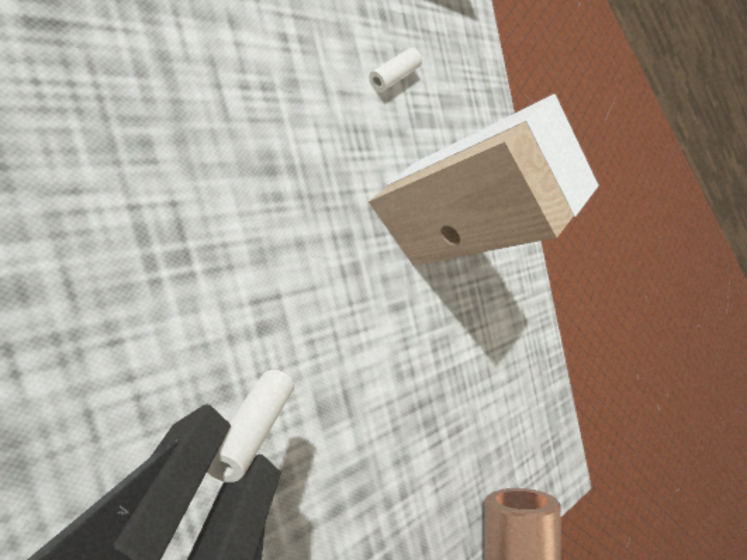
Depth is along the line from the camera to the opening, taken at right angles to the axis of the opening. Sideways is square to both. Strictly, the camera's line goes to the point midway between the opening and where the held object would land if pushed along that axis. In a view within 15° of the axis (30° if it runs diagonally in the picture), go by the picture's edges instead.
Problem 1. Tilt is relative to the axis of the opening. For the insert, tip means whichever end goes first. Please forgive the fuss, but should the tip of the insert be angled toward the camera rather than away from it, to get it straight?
Yes

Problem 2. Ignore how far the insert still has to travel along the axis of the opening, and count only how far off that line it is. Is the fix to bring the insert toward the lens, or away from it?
Away from the lens, 11.6 mm.

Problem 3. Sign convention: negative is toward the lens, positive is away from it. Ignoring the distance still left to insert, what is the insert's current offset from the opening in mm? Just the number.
-11.6

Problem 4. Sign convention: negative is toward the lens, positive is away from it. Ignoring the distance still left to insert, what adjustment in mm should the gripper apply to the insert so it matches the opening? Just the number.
11.6

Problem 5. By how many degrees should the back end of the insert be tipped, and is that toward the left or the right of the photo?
10.7°, toward the left.
